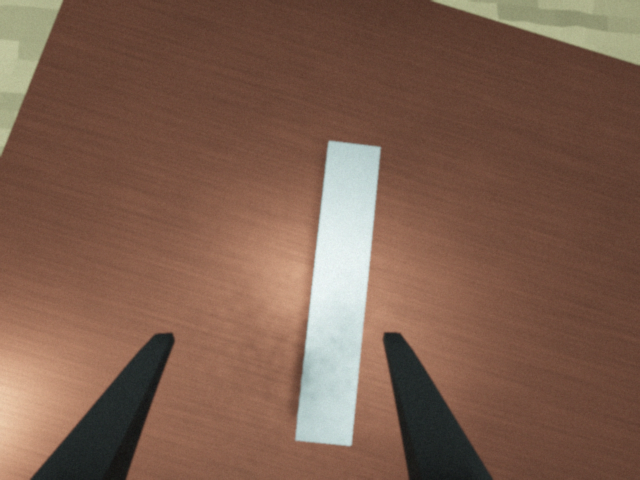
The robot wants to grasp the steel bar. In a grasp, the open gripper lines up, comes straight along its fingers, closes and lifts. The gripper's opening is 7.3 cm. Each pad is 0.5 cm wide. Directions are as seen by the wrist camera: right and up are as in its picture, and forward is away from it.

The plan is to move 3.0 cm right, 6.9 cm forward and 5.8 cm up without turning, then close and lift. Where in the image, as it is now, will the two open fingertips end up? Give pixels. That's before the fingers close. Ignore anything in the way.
(283, 194) and (414, 195)

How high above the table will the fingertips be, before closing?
1.3 cm

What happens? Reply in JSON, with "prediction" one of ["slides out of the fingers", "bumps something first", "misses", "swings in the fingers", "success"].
{"prediction": "swings in the fingers"}

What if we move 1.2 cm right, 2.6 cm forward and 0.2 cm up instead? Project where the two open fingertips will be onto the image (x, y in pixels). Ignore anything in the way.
(228, 313) and (398, 313)

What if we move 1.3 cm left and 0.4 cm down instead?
(135, 348) and (345, 347)
